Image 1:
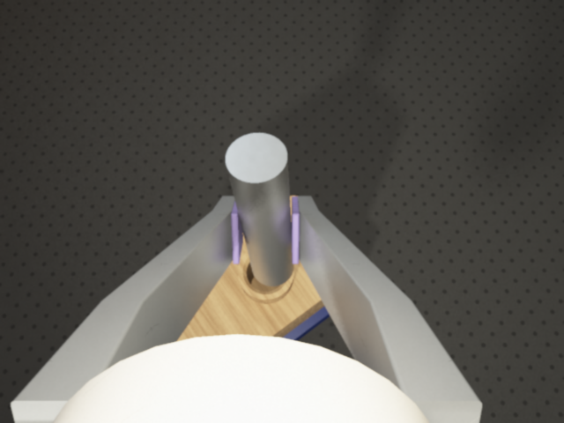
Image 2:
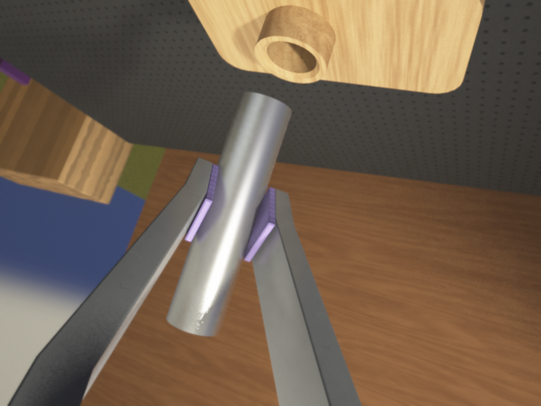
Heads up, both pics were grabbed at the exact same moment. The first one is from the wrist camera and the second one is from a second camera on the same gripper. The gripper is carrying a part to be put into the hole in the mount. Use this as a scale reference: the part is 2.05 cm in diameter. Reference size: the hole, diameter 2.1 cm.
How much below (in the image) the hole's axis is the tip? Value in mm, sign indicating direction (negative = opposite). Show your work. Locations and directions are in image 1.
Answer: Tip at (273, 266), hole at (265, 271)
Gap along the axis ≈ 22.3 mm
Pushed straight in, it lands at (273, 275)
Its miss has a component of 4.5 px down in the image
Scale that way ≈ 1.85 px/mm
Offset = 4.5 / 1.85 = 2.4 mm
So: 2.4
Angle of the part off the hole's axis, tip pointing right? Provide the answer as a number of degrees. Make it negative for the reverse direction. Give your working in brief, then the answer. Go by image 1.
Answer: Tip at (273, 266)
50 mm back along its center line: (265, 215)
If it were straight, that would be at (270, 238)
The difference has a component of 5.9 px left
At about 2.54 px/mm, that's 5.9 / 2.54 = 2.3 mm
Its rear end leans asin(2.3 / 50) = 3° that way, so its tip points right
So: 3
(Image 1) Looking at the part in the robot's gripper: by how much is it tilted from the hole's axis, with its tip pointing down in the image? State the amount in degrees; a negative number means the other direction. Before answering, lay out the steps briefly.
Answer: Tip at (273, 266)
50 mm back along its center line: (265, 215)
If it were straight, that would be at (270, 238)
The difference has a component of 23.5 px up in the image
At about 2.42 px/mm, that's 23.5 / 2.42 = 9.7 mm
Its rear end leans asin(9.7 / 50) = 11° that way, so its tip points down in the image
So: 11
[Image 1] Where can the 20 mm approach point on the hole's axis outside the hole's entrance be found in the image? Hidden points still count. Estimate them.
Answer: (264, 262)
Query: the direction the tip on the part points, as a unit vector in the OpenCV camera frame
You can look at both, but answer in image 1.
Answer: [0.05, 0.51, 0.86]
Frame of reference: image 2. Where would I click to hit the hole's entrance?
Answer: (290, 61)
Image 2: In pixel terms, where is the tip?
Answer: (266, 103)
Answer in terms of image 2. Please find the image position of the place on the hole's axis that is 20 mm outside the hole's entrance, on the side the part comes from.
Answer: (275, 104)
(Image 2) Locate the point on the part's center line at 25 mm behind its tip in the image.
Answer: (245, 165)
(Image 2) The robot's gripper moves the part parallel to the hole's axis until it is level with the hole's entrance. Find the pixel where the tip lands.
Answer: (283, 53)
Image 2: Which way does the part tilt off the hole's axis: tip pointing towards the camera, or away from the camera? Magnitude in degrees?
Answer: 12 deg towards
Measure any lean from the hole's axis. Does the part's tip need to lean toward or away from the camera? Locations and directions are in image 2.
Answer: It needs to lean away from the camera.
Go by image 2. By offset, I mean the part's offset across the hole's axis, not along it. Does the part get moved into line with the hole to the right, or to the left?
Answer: right
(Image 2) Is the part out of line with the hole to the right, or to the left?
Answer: left
